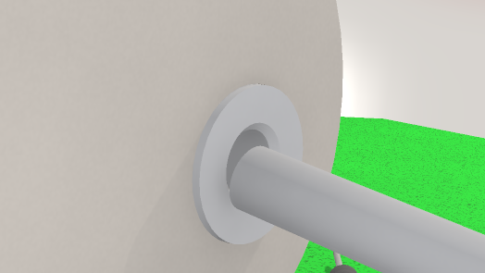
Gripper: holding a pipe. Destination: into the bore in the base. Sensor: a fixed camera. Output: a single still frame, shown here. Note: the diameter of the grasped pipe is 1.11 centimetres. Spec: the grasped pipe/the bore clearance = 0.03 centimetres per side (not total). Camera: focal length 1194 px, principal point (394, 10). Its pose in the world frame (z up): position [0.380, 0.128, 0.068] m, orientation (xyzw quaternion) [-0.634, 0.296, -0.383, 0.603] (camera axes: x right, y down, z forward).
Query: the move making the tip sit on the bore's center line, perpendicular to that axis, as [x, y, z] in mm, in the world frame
[3.0, 0.0, 1.8]
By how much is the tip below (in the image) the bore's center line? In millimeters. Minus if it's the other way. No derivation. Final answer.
2.2
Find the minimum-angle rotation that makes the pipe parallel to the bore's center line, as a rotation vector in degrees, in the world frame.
[-9, 0, -2]
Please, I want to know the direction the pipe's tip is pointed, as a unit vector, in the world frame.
[-0.03, 0.99, 0.15]
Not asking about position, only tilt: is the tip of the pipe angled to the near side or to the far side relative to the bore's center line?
near side
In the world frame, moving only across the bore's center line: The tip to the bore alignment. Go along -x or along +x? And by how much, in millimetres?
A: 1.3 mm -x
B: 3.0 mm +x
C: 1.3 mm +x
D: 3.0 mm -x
B
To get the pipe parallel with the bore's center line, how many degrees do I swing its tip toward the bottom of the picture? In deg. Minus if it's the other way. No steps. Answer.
8.3
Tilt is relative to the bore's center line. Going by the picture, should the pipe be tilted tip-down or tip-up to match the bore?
tip-down
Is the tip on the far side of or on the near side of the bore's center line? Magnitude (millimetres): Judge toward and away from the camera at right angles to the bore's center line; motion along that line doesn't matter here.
2.7 mm to the near side
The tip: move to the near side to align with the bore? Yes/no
no
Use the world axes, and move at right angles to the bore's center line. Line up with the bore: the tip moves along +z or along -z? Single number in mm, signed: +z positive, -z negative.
1.8
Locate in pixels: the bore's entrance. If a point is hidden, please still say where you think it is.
(254, 164)
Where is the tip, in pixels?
(251, 177)
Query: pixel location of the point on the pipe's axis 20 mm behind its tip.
(348, 218)
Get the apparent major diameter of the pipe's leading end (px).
67
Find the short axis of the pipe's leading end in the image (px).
37
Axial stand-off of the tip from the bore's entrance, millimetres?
2.3 mm
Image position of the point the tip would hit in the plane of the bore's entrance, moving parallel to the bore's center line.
(241, 175)
